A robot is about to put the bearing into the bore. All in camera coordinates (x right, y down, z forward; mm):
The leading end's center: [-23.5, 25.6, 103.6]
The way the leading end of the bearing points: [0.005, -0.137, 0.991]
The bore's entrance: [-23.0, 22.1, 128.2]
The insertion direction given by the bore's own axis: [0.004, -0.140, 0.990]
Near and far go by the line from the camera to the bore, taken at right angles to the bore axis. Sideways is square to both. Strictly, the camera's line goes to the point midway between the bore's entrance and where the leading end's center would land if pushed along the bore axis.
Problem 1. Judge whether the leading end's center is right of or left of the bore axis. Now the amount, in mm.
0.3 mm left
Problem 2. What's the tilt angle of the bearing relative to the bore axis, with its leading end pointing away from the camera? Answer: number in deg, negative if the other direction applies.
0
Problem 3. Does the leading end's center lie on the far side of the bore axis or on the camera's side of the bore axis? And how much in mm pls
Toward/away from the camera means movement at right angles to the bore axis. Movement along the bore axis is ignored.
0.2 mm to the far side
